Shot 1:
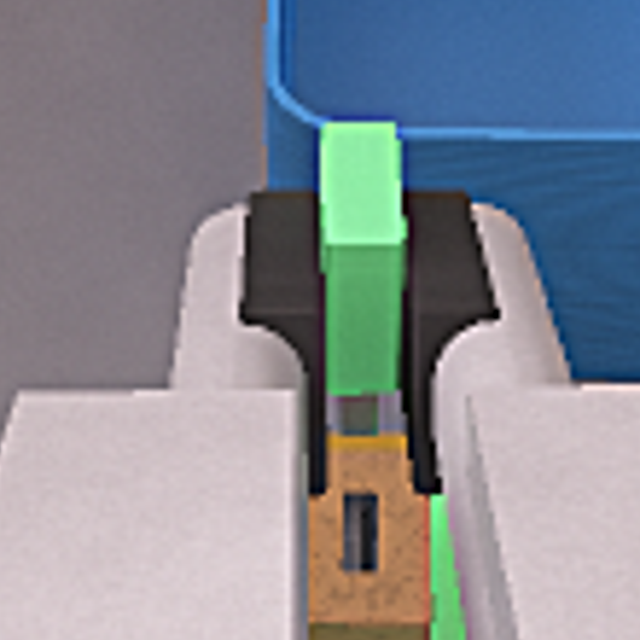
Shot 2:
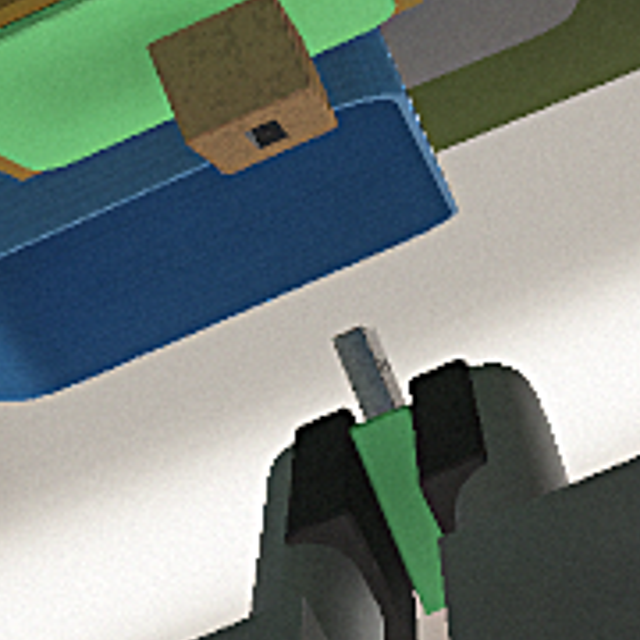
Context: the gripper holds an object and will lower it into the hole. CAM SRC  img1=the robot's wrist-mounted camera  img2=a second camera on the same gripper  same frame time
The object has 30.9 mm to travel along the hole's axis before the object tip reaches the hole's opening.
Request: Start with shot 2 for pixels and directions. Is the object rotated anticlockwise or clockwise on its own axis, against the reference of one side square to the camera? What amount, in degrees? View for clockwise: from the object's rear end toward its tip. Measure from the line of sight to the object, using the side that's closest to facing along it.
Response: anticlockwise, 8.3 deg

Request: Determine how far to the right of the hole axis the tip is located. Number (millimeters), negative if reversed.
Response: +0.6

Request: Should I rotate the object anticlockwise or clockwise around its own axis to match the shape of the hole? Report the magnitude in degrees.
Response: clockwise, 2.7 deg
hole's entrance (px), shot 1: (360, 532)
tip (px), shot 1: (357, 395)
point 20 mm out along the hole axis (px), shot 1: (362, 442)
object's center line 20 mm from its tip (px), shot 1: (359, 288)
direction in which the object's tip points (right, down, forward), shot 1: [0.01, 0.77, 0.64]
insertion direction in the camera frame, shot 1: [0.01, 0.77, 0.64]
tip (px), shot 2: (353, 333)
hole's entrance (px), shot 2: (266, 134)
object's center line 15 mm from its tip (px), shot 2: (396, 435)
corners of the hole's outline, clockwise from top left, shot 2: (242, 133), (274, 119), (289, 136), (259, 149)
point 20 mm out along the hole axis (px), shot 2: (320, 263)
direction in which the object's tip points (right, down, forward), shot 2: [-0.38, -0.91, 0.17]
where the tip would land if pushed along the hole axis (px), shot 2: (269, 131)
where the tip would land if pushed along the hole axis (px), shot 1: (355, 538)
